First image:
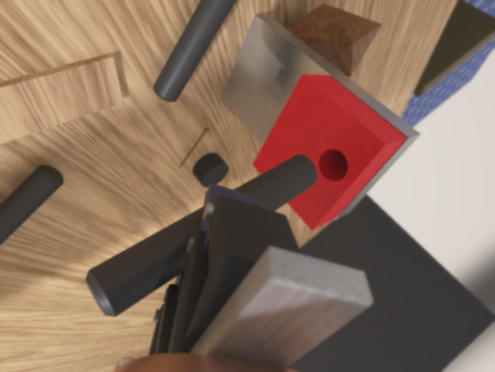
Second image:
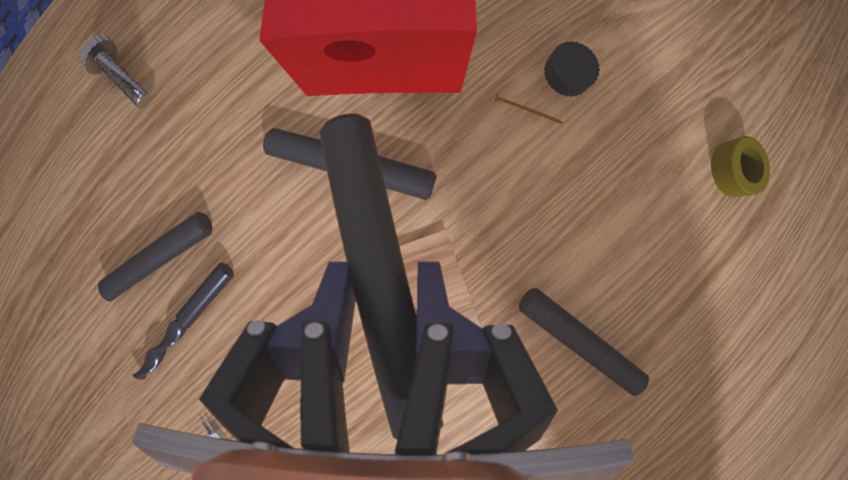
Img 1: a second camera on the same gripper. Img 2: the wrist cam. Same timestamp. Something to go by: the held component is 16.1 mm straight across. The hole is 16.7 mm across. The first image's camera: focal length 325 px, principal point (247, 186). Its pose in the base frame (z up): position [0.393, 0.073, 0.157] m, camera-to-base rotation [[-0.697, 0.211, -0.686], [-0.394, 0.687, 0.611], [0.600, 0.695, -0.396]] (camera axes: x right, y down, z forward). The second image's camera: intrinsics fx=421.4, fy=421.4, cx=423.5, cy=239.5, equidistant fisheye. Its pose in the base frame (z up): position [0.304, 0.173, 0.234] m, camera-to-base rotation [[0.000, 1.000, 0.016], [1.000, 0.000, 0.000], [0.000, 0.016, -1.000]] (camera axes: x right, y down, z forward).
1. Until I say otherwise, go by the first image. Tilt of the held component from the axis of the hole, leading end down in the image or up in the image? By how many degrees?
Up, 10.4°
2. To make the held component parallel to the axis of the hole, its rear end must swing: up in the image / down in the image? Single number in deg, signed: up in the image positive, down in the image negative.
10.4
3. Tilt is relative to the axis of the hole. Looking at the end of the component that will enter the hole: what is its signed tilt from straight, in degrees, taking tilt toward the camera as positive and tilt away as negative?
9.6°
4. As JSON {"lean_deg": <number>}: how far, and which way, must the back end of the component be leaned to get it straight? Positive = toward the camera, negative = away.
{"lean_deg": 9.6}
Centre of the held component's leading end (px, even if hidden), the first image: (305, 169)
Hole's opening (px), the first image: (332, 165)
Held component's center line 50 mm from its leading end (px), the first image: (221, 220)
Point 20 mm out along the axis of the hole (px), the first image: (310, 172)
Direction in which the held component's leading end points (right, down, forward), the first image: [0.73, -0.41, 0.55]
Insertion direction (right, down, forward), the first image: [0.70, -0.21, 0.69]
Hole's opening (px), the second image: (349, 51)
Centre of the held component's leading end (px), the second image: (343, 121)
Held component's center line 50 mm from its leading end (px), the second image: (379, 282)
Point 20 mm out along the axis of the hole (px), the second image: (347, 110)
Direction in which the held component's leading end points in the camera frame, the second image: [-0.24, -0.97, 0.05]
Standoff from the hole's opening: 22.9 mm
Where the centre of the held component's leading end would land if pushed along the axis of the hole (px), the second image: (346, 54)
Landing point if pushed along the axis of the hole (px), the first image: (331, 161)
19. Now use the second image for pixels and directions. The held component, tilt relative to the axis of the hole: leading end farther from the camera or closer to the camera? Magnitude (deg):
Farther, 6.4°
